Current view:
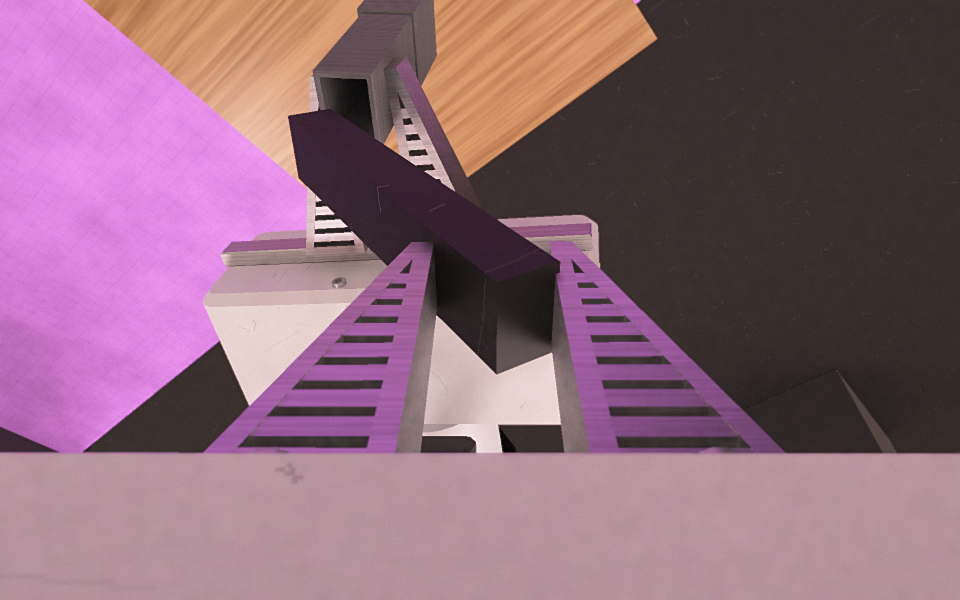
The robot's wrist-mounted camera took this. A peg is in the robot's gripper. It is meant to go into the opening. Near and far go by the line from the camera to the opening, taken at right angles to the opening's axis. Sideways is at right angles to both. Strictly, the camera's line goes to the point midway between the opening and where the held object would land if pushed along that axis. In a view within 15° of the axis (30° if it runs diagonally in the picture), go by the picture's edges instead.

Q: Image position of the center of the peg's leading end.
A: (314, 143)
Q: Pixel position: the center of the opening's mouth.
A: (347, 111)
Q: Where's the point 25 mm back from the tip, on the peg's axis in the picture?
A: (348, 171)
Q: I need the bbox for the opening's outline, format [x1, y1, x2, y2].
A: [319, 77, 375, 143]
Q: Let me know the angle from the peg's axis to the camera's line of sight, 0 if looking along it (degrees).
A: 24
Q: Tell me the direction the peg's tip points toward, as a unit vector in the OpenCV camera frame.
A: [-0.52, -0.45, 0.73]
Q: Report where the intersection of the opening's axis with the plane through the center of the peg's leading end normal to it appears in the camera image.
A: (332, 134)
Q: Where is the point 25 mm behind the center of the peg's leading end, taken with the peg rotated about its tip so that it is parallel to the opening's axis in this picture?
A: (280, 192)
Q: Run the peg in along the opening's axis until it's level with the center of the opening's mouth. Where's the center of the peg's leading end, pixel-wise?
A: (330, 120)
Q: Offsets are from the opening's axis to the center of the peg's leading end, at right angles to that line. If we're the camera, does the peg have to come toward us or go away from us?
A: toward us
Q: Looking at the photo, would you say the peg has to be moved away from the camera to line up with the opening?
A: No
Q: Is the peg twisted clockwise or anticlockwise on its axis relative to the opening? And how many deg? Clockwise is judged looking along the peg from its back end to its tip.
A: 2 degrees clockwise
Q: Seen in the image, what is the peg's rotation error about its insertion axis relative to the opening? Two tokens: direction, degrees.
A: clockwise 2
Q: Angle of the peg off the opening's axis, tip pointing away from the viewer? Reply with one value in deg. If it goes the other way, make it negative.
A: +33
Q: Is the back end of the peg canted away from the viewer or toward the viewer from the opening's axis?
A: toward
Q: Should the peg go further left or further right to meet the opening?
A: right
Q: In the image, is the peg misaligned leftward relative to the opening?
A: Yes
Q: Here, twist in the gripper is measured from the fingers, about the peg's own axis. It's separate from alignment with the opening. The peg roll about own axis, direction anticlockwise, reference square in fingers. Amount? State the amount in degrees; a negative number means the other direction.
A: 0
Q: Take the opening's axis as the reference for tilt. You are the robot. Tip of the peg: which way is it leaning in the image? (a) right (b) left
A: b
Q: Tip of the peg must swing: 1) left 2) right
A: 2
